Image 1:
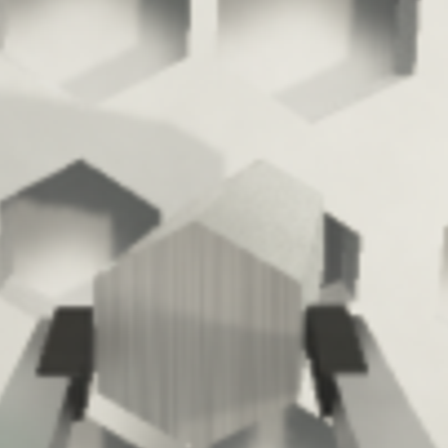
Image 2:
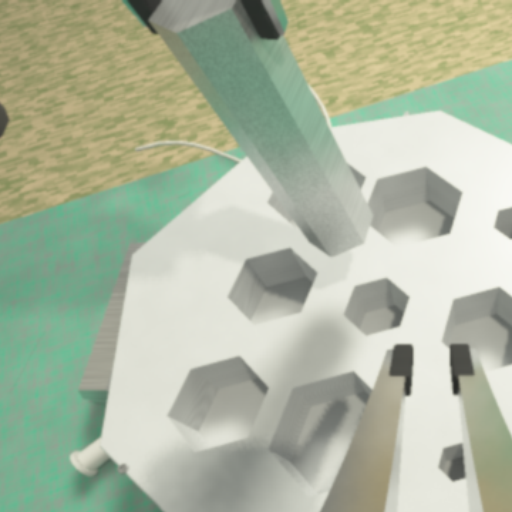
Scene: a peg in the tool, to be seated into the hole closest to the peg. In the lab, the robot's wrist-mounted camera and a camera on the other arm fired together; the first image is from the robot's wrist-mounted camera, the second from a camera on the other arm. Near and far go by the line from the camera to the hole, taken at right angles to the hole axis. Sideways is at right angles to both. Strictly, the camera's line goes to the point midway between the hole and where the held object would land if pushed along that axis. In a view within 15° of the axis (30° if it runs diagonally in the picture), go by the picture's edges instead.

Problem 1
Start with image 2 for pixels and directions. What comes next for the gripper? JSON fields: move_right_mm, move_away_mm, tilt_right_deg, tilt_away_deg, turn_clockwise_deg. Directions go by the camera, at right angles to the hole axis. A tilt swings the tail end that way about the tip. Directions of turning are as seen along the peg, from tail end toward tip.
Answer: {"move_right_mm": 3.4, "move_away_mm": -22.1, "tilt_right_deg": 8, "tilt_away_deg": -5, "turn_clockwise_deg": 4}
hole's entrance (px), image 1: [301, 265]
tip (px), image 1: [262, 229]
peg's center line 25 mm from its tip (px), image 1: [252, 246]
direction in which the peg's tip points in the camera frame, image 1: [0.13, -0.21, 0.97]
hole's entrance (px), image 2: [376, 305]
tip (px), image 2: [341, 229]
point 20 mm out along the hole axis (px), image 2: [369, 286]
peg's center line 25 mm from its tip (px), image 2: [319, 193]
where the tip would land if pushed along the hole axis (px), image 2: [359, 277]
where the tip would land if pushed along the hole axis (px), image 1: [251, 206]
